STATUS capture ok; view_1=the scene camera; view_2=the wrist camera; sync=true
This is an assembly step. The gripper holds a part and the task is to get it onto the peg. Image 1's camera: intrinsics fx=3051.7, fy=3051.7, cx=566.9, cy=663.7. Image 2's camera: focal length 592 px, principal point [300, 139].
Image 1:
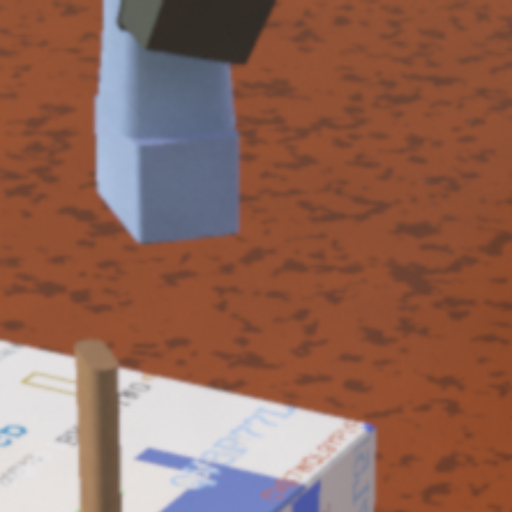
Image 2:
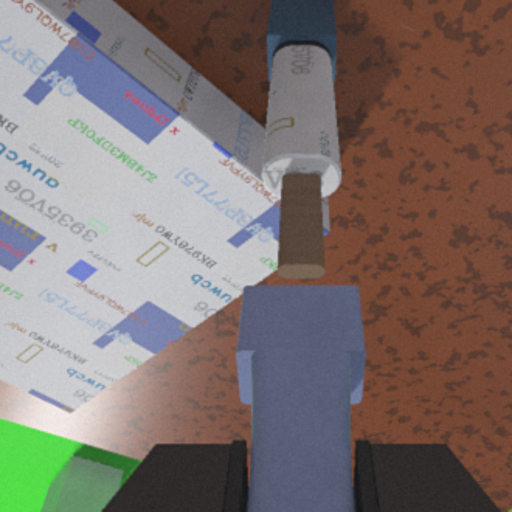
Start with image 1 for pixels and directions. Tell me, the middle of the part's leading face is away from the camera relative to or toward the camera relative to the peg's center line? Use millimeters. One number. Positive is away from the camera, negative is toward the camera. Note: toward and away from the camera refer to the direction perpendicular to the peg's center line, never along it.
2

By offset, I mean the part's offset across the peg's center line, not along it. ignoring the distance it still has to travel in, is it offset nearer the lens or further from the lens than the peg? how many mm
further from the lens, 2 mm

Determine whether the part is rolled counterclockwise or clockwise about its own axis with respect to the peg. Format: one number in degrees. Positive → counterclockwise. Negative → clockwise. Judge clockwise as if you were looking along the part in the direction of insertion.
0

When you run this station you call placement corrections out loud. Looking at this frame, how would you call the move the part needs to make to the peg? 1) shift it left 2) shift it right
1

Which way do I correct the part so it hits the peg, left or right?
left
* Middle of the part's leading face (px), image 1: [167, 213]
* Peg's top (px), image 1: [96, 354]
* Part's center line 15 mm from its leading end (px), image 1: [165, 61]
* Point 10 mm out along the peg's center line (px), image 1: [93, 257]
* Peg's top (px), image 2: [300, 271]
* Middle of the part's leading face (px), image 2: [300, 310]
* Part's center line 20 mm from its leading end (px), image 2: [300, 469]
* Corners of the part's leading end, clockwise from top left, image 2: [242, 283], [359, 283], [354, 335], [247, 335]
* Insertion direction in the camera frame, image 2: [0.00, -0.56, 0.83]
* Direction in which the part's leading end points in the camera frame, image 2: [0.00, -0.55, 0.83]
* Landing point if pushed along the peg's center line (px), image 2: [301, 236]
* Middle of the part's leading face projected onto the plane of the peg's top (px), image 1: [169, 345]
